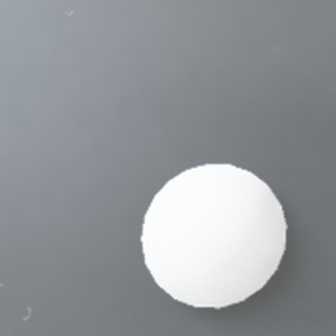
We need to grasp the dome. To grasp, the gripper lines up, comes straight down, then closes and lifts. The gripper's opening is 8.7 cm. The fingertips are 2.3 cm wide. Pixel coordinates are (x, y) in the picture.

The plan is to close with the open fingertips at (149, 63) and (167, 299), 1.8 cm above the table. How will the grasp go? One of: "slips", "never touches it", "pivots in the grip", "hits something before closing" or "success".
slips
